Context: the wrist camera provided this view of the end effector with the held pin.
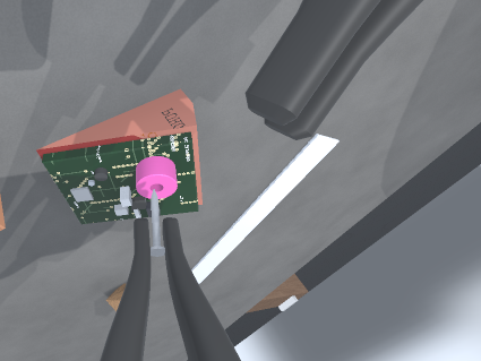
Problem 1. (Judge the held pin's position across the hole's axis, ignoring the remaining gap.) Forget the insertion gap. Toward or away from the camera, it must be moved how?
Away from the camera

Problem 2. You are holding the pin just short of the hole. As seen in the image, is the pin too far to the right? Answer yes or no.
No
